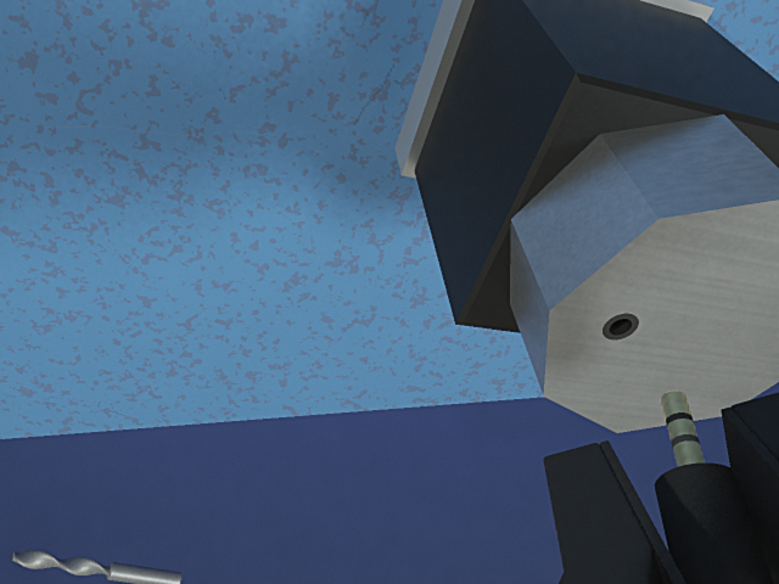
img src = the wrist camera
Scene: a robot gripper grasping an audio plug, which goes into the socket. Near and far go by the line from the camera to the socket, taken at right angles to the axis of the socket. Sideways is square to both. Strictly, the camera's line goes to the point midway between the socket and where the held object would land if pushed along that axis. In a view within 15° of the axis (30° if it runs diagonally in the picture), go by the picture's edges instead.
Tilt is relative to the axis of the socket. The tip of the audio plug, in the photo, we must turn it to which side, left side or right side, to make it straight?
left
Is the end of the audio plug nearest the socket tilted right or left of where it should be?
right
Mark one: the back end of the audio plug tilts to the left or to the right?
left
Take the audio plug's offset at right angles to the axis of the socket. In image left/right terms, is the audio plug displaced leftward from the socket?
No
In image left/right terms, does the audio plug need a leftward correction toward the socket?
Yes
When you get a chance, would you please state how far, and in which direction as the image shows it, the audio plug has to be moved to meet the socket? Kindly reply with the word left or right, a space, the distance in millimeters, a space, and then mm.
left 2 mm
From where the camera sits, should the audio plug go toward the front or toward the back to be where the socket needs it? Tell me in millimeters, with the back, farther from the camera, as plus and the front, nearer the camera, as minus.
+3 mm
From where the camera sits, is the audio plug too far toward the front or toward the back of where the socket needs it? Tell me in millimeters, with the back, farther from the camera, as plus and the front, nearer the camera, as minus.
-3 mm
